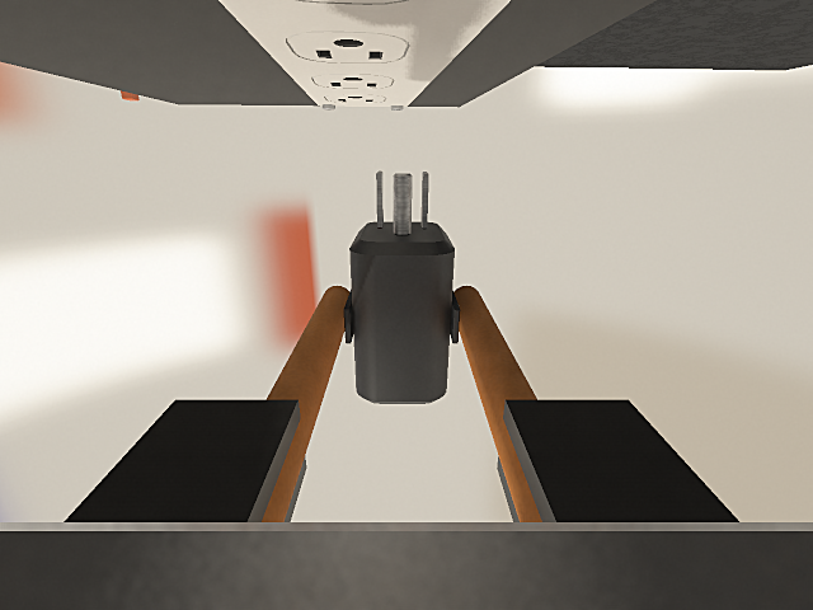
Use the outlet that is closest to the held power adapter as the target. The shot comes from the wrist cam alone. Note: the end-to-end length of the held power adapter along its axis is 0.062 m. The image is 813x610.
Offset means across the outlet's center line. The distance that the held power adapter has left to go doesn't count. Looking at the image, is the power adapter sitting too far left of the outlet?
No
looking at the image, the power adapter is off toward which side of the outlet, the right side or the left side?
the right side
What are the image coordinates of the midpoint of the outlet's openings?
(349,49)
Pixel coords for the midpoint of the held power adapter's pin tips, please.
(402,172)
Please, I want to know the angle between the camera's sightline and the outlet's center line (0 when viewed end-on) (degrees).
78
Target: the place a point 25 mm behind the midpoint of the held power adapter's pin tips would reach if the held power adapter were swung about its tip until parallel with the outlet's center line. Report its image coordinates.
(402,264)
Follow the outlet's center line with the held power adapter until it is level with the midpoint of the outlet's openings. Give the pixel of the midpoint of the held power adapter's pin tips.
(402,50)
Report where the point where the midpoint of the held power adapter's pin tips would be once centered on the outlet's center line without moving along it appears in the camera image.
(354,172)
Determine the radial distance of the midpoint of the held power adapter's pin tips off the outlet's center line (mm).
12.6
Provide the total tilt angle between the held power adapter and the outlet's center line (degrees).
0
